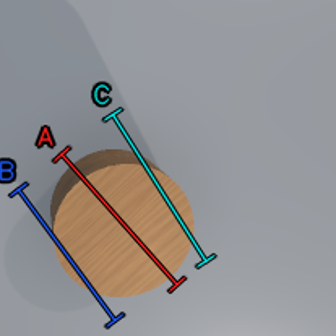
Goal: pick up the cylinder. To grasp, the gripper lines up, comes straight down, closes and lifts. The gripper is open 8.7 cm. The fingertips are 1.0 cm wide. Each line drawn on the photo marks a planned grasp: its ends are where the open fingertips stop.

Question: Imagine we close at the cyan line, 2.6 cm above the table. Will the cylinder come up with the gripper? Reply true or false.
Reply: false
